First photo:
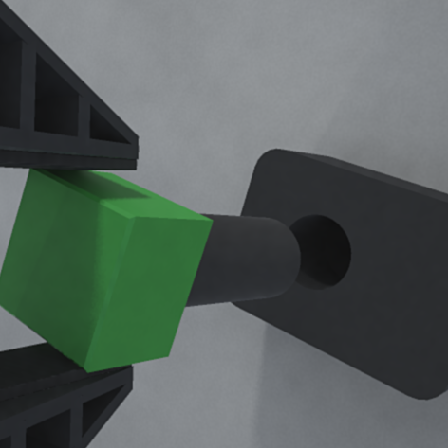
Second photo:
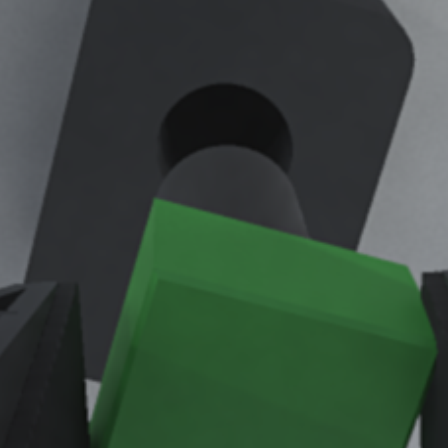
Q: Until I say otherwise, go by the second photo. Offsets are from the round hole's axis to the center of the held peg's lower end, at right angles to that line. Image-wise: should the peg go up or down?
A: Up
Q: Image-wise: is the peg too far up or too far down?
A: Too far down
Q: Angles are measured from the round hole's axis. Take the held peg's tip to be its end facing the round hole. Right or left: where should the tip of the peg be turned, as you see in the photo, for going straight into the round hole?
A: right
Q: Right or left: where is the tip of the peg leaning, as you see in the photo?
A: left
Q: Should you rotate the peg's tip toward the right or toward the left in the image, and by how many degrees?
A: Toward the right, 2°
